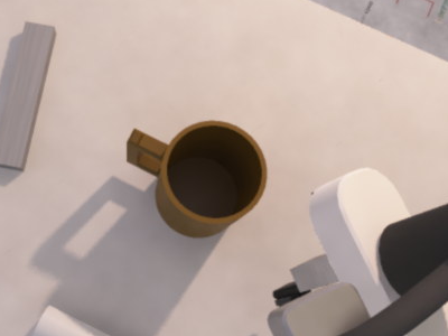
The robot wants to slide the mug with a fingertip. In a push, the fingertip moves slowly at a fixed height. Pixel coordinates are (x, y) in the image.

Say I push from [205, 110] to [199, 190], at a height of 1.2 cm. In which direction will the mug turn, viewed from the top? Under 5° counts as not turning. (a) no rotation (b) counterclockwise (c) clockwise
c
